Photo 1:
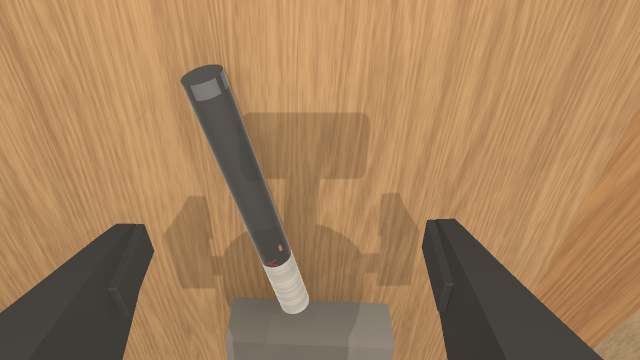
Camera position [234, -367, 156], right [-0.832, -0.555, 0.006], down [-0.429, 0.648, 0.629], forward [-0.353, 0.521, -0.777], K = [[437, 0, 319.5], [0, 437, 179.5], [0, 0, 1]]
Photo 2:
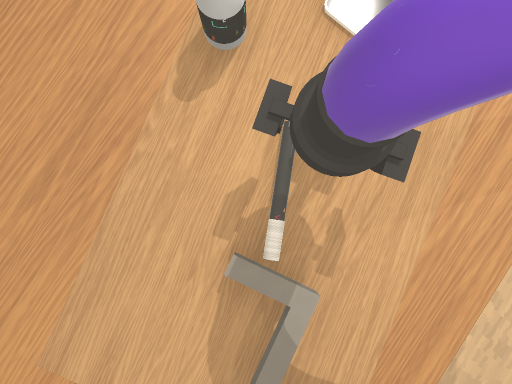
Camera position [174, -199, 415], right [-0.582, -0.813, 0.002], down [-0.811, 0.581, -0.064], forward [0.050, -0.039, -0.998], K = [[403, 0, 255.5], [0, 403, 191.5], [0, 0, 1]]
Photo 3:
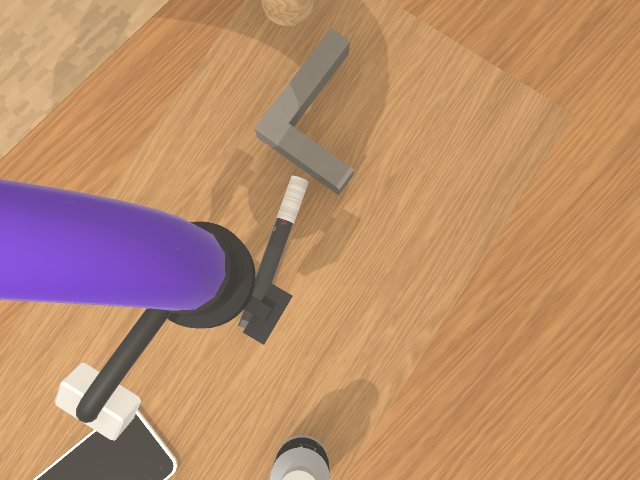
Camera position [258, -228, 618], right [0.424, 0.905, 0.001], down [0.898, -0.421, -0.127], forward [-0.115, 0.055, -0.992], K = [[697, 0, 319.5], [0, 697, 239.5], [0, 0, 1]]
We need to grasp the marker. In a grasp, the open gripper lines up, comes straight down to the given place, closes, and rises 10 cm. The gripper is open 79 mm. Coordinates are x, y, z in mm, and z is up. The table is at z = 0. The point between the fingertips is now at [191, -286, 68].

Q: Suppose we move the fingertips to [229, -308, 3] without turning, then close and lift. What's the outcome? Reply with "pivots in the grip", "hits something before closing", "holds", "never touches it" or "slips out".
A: never touches it

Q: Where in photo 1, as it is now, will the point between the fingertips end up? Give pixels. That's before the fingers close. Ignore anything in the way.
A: [233, 19]

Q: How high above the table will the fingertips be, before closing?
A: 3 mm
